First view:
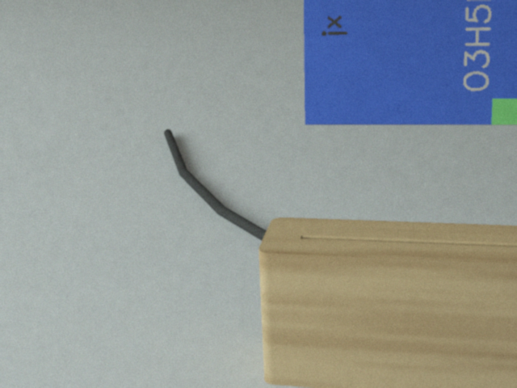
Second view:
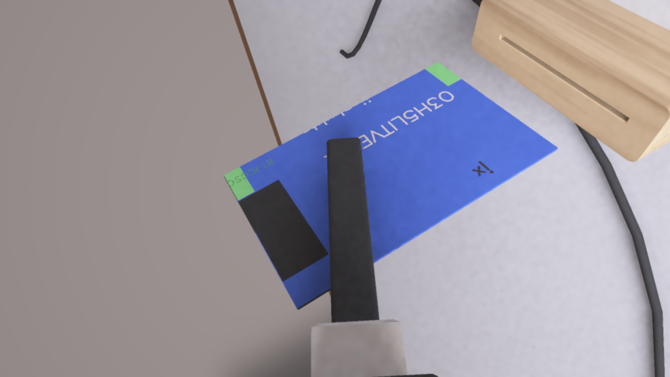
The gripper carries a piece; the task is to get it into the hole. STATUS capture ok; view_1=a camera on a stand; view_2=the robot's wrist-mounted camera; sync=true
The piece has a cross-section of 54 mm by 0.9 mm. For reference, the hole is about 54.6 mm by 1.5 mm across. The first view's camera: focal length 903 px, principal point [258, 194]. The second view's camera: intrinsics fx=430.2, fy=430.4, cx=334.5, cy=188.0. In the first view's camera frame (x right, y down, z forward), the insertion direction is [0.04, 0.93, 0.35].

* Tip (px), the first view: [425, 124]
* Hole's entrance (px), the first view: [417, 241]
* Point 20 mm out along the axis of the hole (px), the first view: [419, 160]
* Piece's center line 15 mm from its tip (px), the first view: [427, 57]
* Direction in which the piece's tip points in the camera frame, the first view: [0.02, 0.97, 0.24]
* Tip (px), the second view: [491, 100]
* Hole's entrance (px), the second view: [557, 74]
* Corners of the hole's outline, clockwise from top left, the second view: [502, 36], [625, 116], [623, 120], [501, 39]
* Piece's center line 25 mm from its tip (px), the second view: [428, 136]
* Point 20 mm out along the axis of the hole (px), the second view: [513, 94]
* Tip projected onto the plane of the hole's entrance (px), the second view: [554, 71]
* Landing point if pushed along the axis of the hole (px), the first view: [422, 242]

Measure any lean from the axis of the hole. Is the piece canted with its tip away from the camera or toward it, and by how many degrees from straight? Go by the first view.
Tip toward the camera, 7°

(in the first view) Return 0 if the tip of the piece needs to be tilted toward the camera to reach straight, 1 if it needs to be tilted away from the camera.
1

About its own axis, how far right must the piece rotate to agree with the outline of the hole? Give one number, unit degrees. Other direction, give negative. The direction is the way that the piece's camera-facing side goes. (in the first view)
-3

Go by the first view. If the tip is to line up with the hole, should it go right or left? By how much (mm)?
1.2 mm left

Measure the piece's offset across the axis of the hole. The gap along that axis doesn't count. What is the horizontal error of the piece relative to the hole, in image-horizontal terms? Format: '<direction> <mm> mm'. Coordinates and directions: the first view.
right 1.2 mm

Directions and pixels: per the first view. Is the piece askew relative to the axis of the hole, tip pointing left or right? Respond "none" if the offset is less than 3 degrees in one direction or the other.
none

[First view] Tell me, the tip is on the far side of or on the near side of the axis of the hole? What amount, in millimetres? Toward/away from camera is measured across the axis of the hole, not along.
0.4 mm to the near side
